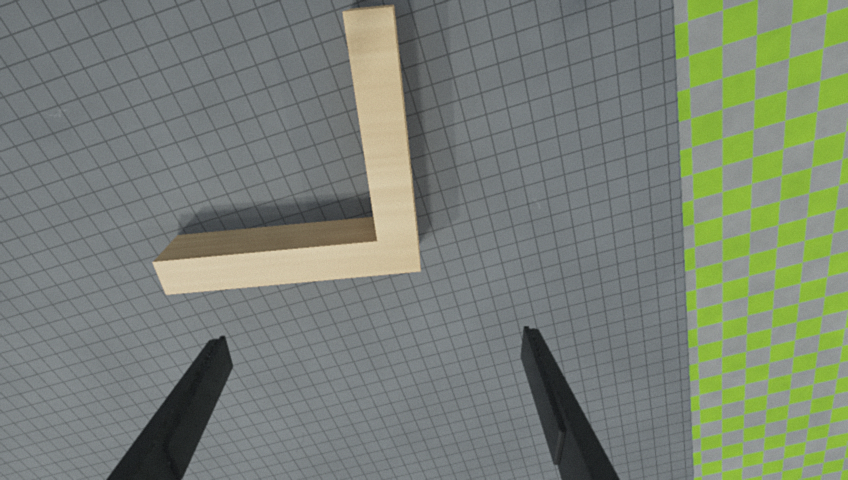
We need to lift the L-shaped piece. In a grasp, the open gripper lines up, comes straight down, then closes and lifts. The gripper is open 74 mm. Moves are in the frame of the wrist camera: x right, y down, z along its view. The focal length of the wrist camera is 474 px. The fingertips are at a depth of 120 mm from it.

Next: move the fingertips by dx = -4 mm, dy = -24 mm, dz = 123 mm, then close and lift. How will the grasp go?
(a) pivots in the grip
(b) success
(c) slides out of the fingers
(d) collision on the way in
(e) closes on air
d
